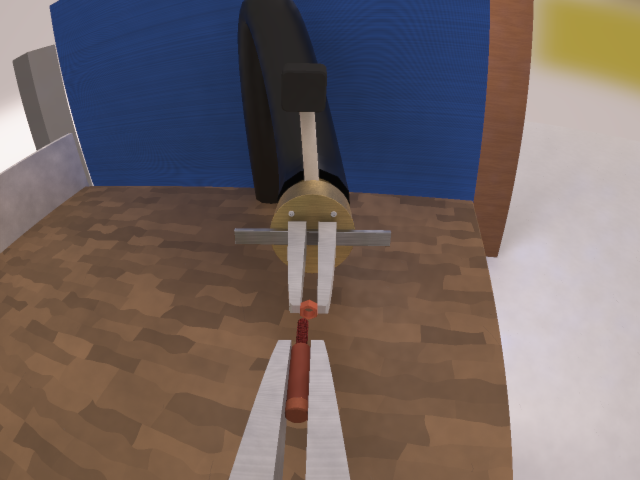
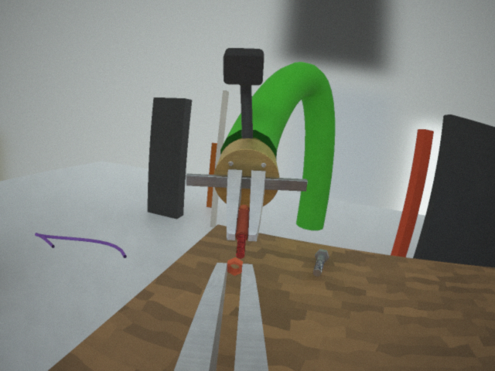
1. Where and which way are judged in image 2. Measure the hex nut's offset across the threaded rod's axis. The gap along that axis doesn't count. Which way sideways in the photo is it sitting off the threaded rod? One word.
left
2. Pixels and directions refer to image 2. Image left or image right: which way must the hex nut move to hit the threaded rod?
Image right
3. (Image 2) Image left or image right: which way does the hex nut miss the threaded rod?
Image left
